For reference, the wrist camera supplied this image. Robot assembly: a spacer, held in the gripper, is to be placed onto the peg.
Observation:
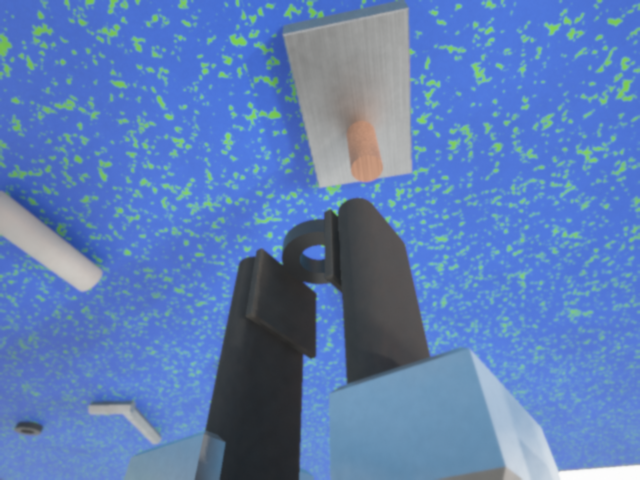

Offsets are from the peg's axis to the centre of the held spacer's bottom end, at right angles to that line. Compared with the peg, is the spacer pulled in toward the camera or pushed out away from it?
Pushed out
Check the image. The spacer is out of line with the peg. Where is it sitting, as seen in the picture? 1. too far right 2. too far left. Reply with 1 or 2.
2
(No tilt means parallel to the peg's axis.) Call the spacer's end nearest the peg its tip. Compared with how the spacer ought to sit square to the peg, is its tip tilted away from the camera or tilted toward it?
Away from the camera
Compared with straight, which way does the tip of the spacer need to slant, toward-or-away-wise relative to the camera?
Toward the camera
